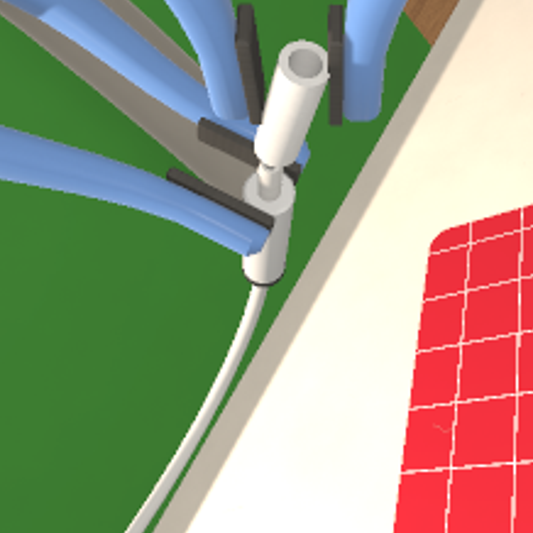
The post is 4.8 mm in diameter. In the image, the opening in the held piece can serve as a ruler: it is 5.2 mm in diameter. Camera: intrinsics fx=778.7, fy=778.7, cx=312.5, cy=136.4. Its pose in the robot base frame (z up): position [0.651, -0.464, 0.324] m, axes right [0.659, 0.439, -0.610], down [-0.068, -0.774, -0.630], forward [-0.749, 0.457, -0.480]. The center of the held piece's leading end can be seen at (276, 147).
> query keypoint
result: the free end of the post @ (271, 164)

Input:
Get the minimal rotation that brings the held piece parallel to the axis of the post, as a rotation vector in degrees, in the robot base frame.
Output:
[2, -6, -2]
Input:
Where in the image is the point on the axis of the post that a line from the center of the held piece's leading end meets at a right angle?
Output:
(273, 139)
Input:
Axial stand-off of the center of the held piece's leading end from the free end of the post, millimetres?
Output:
9.9 mm
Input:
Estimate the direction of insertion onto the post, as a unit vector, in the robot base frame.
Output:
[-0.74, 0.00, -0.67]
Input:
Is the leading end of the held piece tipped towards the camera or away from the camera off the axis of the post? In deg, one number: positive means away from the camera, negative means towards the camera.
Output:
0
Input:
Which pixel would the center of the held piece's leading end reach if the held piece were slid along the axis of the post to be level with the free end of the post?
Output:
(274, 172)
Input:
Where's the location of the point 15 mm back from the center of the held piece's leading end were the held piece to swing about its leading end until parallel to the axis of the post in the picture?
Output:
(280, 103)
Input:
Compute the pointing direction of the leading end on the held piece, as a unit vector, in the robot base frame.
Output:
[-0.81, -0.05, -0.59]
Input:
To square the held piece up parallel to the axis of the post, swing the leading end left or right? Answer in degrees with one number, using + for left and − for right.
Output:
-7
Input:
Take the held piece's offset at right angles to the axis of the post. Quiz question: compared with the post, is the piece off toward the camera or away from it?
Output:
Toward it
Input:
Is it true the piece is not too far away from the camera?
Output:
Yes
